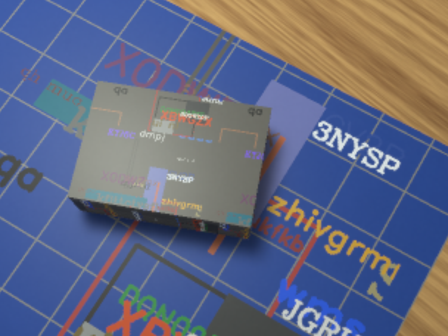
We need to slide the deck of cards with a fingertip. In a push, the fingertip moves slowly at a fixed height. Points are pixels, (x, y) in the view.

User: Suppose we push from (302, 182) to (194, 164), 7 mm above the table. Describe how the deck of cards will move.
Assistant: It slides along with almost no turn.
